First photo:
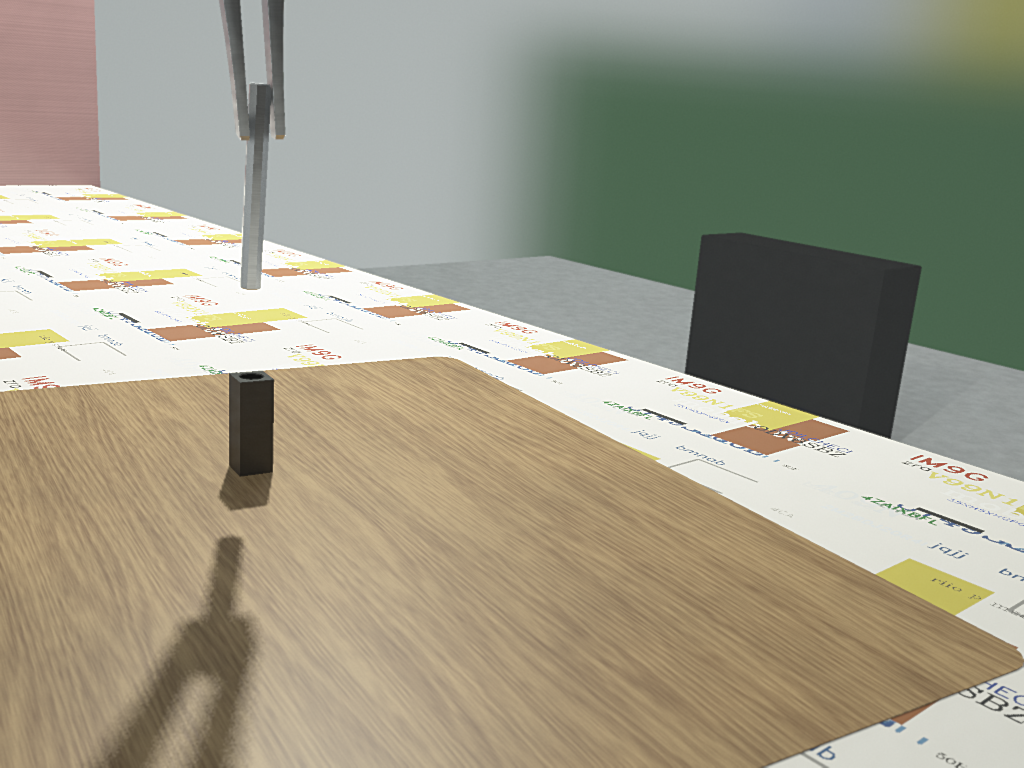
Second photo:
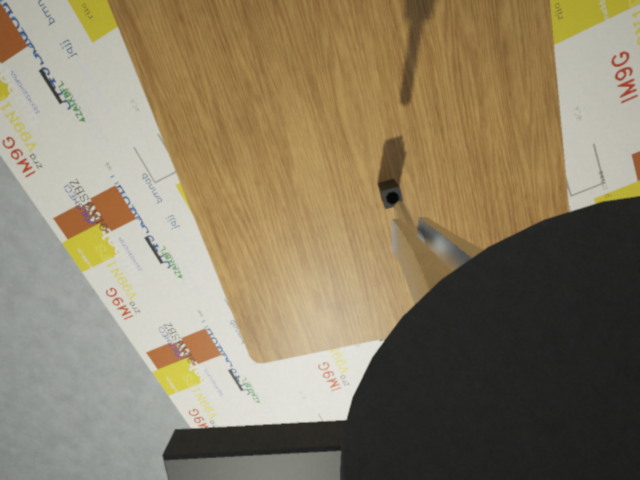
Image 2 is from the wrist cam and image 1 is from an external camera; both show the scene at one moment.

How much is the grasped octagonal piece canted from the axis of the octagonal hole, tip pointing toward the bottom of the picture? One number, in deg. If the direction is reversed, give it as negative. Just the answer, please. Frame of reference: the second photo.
1
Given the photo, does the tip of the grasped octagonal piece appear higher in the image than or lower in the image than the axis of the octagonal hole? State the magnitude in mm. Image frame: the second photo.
Higher, 1.0 mm
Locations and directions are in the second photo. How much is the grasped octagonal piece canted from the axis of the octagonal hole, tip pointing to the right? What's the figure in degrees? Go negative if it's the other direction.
2
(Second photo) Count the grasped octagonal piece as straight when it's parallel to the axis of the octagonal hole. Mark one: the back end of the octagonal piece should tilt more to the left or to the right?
right
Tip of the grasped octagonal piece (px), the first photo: [250, 288]
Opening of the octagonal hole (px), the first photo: [251, 376]
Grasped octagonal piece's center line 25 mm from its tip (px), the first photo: [253, 224]
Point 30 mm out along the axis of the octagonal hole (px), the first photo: [251, 302]
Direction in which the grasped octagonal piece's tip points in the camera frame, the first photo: [-0.12, 0.95, 0.27]
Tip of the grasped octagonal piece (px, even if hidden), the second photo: [400, 207]
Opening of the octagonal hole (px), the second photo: [392, 198]
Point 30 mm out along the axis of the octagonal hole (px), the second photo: [397, 206]
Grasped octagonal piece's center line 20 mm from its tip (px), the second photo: [403, 214]
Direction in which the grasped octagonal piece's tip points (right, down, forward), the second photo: [0.12, -0.29, 0.95]
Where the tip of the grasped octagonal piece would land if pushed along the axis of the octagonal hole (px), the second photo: [393, 196]
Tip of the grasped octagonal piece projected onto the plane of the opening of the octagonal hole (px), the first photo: [249, 376]
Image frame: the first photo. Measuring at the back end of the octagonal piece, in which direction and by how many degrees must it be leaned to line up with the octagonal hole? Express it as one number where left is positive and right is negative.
+3°
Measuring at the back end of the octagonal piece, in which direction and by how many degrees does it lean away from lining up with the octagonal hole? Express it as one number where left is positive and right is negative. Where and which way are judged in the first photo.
-3°
